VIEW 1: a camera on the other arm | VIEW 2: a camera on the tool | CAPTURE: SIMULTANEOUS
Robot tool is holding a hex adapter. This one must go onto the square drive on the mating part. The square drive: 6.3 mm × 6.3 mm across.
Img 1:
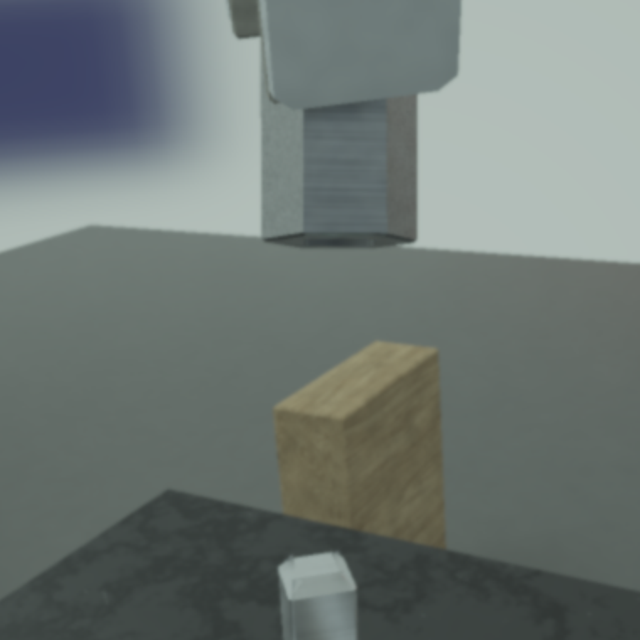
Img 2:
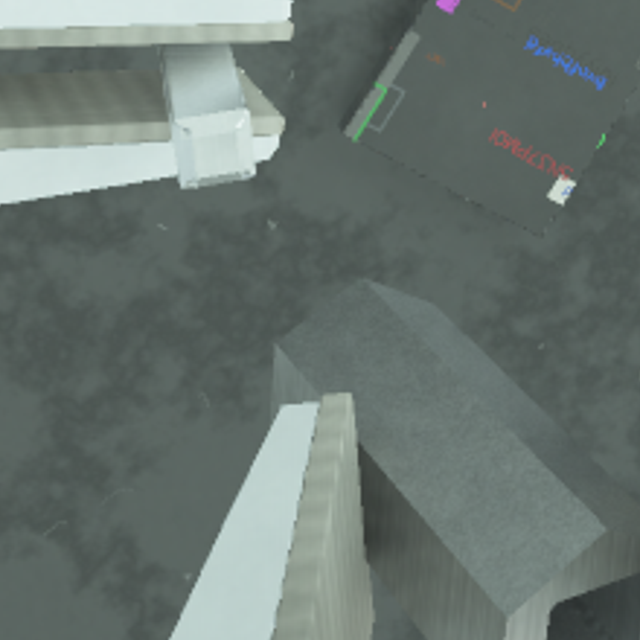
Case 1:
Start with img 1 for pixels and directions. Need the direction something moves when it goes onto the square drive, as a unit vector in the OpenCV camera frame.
[0.02, 0.94, 0.34]
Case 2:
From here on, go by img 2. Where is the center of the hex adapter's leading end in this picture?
(351, 366)
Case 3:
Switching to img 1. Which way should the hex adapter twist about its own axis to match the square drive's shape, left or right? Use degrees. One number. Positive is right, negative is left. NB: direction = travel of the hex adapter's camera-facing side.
8
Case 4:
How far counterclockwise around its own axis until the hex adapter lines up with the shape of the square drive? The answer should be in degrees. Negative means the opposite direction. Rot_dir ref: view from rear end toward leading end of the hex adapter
8
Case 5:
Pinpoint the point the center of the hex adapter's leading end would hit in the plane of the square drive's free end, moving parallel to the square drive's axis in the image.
(351, 526)
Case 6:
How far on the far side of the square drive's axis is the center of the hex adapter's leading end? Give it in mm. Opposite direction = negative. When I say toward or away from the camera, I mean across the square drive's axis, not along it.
7.1
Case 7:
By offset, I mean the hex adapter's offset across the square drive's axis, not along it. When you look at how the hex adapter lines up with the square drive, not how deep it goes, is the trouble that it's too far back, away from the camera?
Yes
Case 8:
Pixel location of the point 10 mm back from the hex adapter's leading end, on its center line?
(339, 131)
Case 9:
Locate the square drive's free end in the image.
(316, 565)
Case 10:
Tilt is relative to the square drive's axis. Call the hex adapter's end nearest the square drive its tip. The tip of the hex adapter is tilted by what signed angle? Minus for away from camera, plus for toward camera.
+18°
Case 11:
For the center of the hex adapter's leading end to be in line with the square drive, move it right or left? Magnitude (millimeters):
left, 3.6 mm
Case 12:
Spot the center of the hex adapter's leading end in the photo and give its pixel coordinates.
(340, 242)
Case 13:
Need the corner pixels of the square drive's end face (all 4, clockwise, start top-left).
(284, 555), (337, 547), (349, 574), (293, 583)
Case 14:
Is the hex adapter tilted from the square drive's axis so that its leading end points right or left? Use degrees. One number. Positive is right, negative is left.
-2
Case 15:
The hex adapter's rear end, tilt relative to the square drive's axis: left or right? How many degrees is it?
right, 2°
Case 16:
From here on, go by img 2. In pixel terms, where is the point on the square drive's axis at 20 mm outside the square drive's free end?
(240, 262)
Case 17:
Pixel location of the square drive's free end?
(216, 155)
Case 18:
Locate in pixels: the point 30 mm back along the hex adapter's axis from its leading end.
(592, 636)
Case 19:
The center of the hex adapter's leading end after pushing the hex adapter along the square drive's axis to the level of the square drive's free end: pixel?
(296, 195)
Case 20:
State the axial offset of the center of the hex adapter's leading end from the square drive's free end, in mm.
29.0 mm
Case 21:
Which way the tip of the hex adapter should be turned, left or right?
It should be turned to the right.
